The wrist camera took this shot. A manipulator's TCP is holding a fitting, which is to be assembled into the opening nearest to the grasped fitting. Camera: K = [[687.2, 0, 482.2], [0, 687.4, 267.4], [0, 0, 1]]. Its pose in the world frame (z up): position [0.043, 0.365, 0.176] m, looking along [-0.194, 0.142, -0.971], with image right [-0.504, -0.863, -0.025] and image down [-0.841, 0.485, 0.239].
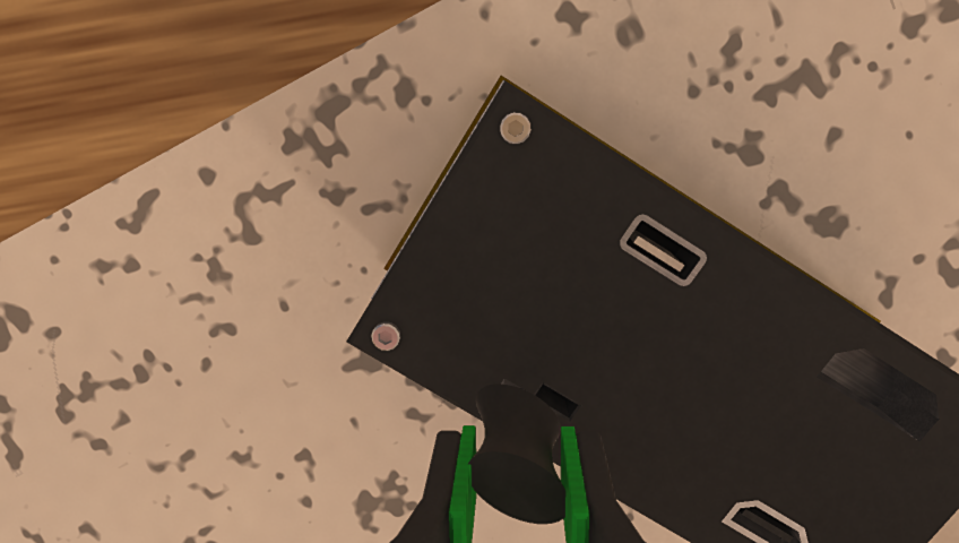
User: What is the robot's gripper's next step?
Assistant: Move the fitting 6.5 mm right and 4.2 mm to the far side. Then push it straight in.
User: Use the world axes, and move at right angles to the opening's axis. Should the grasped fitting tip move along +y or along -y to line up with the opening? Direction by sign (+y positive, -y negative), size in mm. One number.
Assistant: -4.4
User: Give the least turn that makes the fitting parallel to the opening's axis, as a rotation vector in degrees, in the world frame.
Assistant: [2, 0, 0]
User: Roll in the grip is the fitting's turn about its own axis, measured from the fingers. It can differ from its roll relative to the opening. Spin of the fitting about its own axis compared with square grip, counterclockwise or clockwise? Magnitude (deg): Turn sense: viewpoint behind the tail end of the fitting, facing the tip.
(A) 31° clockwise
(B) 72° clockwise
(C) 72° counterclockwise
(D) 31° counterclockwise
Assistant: A
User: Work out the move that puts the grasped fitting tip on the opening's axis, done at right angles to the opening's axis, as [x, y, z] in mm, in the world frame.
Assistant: [-6.4, -4.4, 0.0]
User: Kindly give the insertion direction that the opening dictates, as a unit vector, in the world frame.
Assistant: [0.00, 0.00, -1.00]
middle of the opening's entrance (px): (556, 402)
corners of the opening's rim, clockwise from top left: (543, 384), (578, 405), (569, 419), (533, 398)
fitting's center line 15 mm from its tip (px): (518, 436)
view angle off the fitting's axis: 25°
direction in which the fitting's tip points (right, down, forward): [0.05, -0.26, 0.97]
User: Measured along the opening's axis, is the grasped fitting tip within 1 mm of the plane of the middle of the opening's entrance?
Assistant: no
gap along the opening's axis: 4.1 mm
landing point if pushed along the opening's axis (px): (517, 384)
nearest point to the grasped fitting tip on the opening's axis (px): (558, 412)
